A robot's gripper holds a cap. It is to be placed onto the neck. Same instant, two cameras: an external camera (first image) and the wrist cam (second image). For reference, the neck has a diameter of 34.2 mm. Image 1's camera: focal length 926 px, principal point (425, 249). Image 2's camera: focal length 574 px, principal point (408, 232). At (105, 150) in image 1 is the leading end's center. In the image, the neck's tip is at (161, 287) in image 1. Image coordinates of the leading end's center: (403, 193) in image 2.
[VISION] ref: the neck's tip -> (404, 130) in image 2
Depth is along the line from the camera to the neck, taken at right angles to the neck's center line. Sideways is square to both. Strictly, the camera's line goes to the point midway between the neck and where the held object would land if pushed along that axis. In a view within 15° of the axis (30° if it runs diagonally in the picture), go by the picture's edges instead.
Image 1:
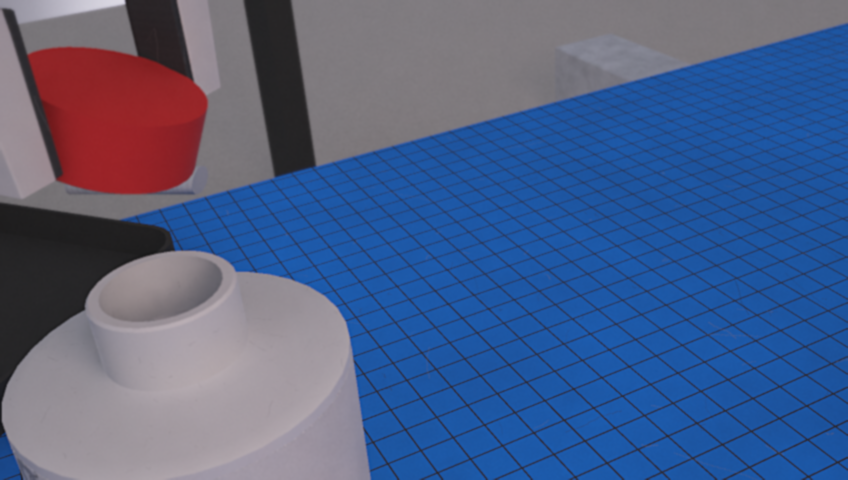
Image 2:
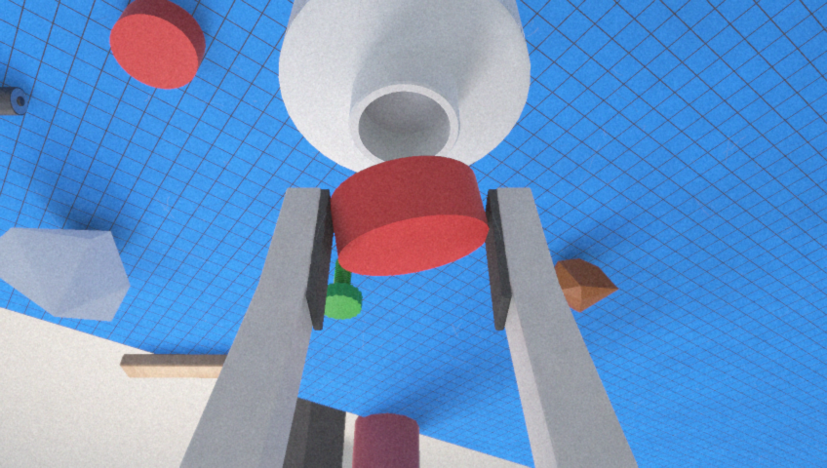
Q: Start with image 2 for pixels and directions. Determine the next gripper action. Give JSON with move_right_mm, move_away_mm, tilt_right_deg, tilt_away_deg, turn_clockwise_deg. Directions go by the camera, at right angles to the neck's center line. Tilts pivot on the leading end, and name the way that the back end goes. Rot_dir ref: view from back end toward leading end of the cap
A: {"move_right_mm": 0.2, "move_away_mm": 6.0, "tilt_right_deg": -11, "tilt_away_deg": -19, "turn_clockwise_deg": 0}
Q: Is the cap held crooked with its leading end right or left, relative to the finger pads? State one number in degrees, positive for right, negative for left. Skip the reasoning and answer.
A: -11
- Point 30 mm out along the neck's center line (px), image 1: (130, 168)
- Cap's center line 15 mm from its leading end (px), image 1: (115, 86)
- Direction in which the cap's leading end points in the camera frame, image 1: [-0.30, 0.84, 0.46]
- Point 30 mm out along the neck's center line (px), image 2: (403, 200)
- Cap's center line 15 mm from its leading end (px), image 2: (414, 247)
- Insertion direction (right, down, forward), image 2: [0.00, -0.75, 0.66]
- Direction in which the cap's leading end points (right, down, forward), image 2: [-0.19, -0.91, 0.37]
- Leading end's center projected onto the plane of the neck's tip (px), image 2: (403, 114)
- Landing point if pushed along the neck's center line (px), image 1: (141, 282)
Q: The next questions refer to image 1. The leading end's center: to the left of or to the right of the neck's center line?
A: Left
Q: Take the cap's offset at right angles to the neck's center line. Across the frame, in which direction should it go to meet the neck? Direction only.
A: right
